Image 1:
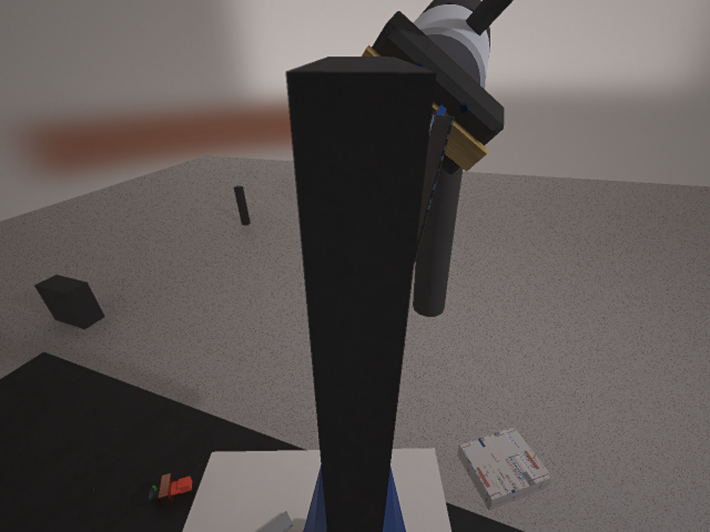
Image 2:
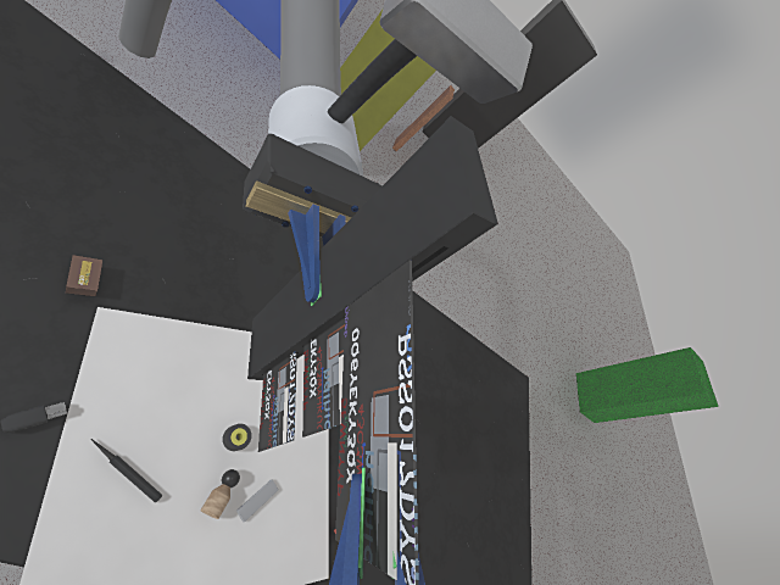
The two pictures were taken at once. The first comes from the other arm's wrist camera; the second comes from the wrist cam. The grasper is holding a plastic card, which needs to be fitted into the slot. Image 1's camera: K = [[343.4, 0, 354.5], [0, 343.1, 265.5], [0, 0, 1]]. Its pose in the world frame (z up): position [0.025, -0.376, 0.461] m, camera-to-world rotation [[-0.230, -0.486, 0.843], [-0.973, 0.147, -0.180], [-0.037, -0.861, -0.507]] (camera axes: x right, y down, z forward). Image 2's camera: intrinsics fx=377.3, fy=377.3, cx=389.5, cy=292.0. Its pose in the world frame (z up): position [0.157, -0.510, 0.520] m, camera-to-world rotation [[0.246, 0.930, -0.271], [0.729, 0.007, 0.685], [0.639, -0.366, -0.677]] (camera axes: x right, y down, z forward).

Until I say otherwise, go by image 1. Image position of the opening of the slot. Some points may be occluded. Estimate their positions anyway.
[357, 254]
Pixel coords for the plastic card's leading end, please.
[427, 212]
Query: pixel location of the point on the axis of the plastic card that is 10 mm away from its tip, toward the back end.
[421, 204]
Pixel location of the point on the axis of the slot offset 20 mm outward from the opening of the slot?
[358, 223]
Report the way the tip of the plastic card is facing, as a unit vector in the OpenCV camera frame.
[-0.01, 0.41, -0.91]
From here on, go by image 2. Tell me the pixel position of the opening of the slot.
[401, 278]
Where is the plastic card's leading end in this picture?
[373, 287]
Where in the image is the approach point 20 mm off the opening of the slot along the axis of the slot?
[405, 321]
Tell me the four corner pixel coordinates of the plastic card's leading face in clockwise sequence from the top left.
[346, 306], [407, 261], [409, 261], [348, 307]
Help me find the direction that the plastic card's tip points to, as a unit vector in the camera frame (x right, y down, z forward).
[0.00, -0.94, 0.35]
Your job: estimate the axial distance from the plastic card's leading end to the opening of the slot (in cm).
1.31 cm
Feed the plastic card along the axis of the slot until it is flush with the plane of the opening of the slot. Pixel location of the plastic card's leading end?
[371, 257]
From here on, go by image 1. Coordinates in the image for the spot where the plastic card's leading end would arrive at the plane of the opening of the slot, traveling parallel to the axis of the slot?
[435, 232]
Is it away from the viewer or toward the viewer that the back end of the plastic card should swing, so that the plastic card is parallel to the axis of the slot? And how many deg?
Toward, 8°
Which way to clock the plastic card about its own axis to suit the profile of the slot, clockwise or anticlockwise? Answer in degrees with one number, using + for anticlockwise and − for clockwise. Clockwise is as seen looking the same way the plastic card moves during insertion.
-10
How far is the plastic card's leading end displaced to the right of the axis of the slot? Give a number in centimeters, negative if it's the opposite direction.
2.19
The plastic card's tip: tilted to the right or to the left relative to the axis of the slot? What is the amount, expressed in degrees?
Right, 2°
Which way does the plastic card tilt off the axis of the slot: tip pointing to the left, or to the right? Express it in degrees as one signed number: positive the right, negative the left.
2
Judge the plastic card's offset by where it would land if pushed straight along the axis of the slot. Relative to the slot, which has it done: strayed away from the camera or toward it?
toward
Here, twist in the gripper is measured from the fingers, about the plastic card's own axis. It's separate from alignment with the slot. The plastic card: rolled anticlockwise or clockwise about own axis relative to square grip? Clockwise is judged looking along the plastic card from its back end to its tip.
Clockwise
